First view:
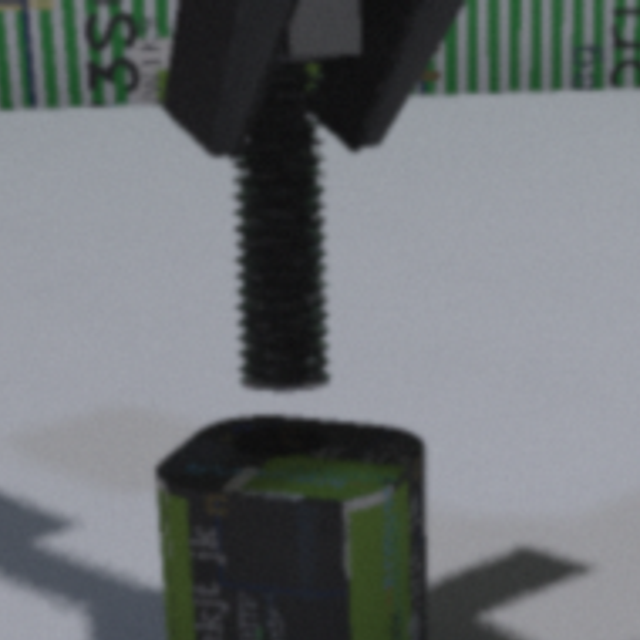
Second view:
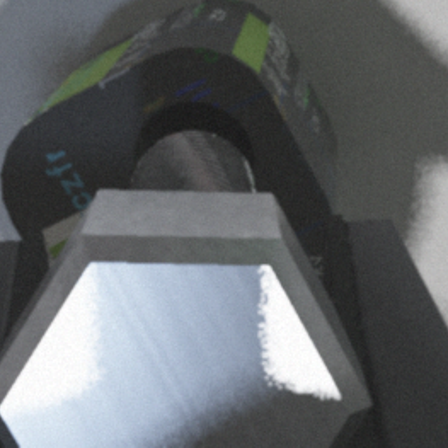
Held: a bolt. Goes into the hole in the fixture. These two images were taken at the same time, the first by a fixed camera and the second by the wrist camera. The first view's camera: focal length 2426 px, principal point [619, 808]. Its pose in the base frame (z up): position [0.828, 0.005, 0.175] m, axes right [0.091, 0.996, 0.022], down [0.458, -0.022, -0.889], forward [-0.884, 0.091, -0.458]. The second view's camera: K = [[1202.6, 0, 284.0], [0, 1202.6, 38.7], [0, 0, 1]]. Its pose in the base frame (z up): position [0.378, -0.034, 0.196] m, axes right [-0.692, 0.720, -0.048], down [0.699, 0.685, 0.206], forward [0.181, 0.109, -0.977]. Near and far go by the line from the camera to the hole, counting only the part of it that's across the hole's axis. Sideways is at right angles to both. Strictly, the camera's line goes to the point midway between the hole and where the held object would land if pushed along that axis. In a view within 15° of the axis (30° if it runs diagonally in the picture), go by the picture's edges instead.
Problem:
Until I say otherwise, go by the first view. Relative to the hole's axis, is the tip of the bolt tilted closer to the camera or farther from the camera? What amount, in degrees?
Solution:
closer, 8°
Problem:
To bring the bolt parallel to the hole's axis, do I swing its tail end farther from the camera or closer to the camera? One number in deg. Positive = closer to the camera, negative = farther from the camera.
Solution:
8
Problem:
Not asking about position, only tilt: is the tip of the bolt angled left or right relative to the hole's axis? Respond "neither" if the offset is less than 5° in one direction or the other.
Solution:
neither
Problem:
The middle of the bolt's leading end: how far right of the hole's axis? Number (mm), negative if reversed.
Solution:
1
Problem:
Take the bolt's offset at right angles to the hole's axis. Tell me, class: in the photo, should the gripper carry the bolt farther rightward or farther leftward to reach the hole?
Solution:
It should carry it farther leftward.
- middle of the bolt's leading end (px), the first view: [284, 384]
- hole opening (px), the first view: [279, 441]
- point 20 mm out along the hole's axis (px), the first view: [274, 326]
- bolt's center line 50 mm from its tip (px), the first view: [276, 76]
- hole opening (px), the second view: [193, 161]
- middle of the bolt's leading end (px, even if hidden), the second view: [193, 188]
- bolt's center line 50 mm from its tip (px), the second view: [183, 321]
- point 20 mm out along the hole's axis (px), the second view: [173, 211]
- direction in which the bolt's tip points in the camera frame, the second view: [-0.06, -0.11, 0.99]
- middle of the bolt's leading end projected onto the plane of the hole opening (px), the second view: [202, 165]
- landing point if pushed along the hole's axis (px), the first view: [287, 440]
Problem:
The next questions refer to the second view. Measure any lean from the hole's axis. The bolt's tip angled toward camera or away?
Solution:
away
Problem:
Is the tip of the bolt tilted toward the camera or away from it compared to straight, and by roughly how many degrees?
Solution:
Away from the camera, 7°
